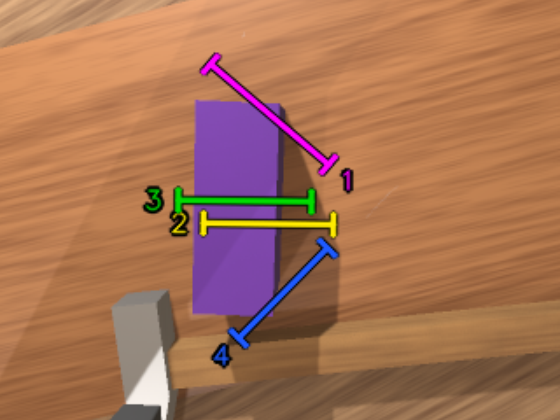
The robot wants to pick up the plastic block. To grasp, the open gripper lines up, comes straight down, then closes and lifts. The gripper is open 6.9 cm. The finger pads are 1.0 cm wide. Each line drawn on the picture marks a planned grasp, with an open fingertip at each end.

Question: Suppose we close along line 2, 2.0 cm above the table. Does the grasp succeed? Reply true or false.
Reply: true
